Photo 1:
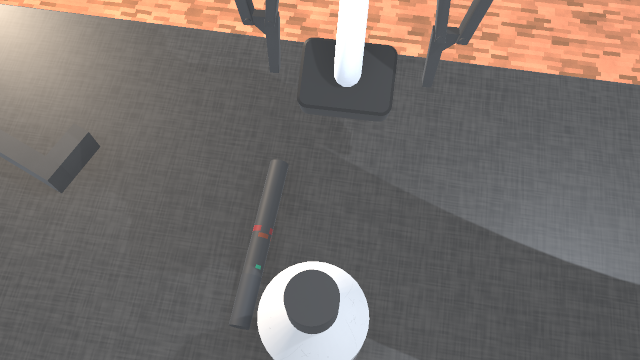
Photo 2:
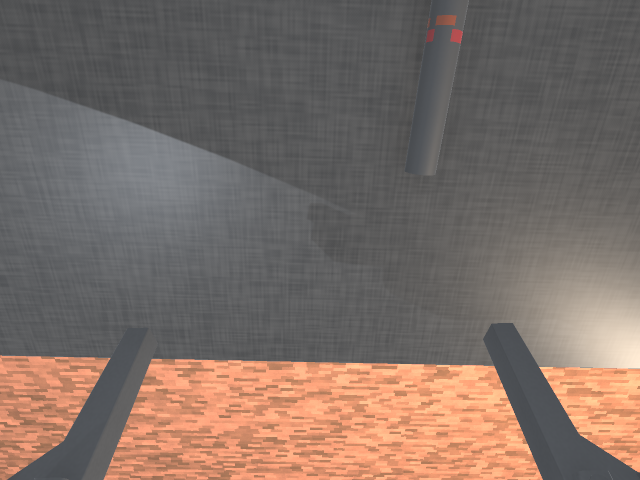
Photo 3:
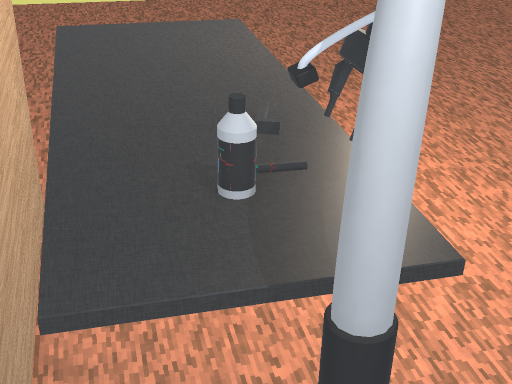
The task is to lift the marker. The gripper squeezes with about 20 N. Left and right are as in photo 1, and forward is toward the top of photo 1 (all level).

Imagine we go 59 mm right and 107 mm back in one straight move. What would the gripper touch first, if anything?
Nothing
